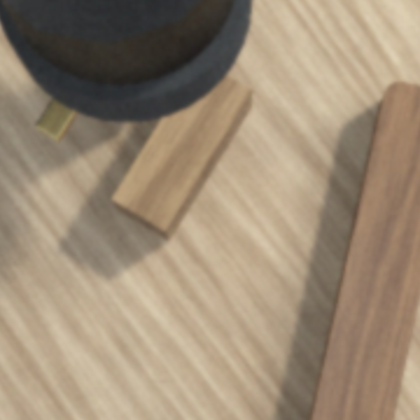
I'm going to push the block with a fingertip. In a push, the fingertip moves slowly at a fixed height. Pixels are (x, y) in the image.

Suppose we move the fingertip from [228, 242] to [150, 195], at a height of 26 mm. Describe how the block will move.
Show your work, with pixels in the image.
In the image, it goes mostly left.
The center of mass is at [184, 151]. Projected to the push's height, it's at [183, 146].
The push's line passes below the center of mass.
Pushing left, below the center of mass, turns it clockwise.
Answer: It slides, and turns clockwise by about 30° (seen from above).
